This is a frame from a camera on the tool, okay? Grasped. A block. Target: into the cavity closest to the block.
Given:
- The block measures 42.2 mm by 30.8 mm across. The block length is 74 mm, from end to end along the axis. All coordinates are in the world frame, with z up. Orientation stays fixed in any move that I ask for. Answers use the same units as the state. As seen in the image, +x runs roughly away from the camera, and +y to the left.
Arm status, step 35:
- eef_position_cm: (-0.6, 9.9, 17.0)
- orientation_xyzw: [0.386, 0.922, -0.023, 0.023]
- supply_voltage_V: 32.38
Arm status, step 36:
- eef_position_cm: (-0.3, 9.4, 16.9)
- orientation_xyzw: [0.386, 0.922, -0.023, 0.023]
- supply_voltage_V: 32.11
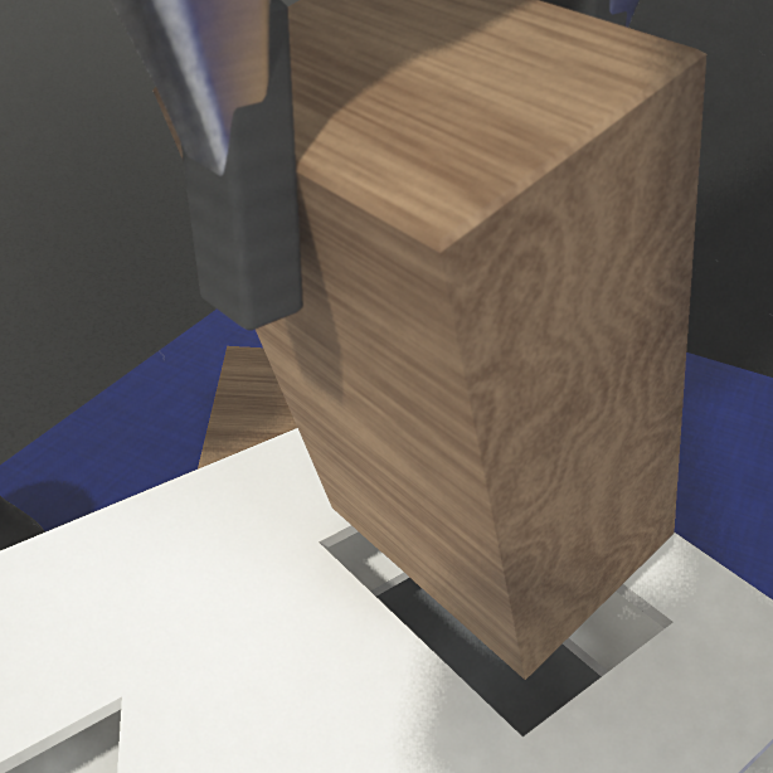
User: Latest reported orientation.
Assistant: [0.386, 0.922, -0.023, 0.023]

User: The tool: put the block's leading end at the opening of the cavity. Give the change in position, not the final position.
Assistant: (-0.5, 0.0, -0.7)
